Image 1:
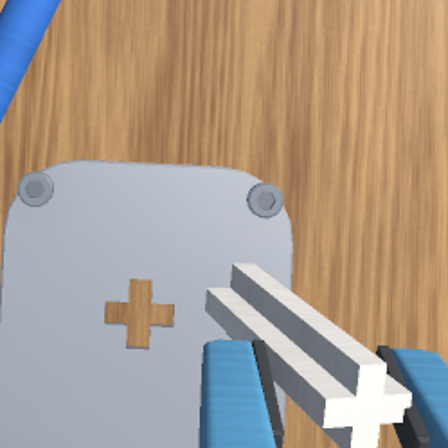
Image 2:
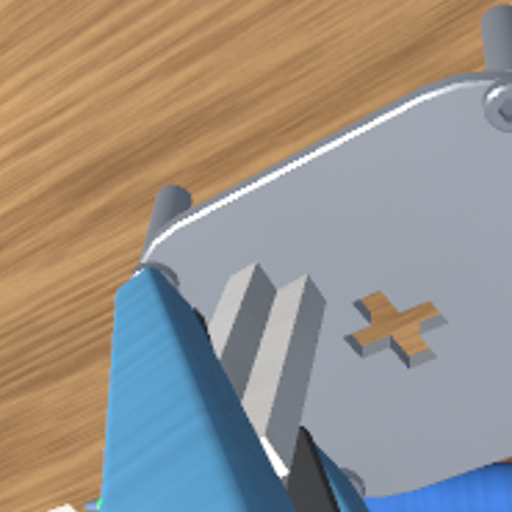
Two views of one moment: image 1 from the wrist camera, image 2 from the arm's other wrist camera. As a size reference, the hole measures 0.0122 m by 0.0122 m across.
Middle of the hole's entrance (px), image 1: (139, 314)
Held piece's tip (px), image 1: (239, 298)
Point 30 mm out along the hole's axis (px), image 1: (139, 353)
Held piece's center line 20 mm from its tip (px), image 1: (293, 345)
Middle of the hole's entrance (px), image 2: (394, 330)
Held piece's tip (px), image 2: (272, 311)
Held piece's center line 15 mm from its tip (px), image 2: (256, 363)
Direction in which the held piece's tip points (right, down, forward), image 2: [0.32, -0.19, 0.93]
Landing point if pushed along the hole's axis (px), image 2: (279, 256)
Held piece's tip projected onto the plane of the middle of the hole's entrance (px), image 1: (233, 288)

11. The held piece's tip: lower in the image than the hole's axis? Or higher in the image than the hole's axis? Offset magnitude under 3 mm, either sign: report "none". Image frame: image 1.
Higher

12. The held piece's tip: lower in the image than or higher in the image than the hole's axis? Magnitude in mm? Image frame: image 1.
4.5 mm higher

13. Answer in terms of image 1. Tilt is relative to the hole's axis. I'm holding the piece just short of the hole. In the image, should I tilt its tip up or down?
Down

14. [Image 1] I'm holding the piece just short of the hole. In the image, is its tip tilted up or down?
Up

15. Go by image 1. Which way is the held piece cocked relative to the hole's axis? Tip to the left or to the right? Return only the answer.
Left

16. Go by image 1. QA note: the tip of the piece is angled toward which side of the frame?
Left

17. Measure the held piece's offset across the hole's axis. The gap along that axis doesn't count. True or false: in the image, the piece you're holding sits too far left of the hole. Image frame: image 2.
True

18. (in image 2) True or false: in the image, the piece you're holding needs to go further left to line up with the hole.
False
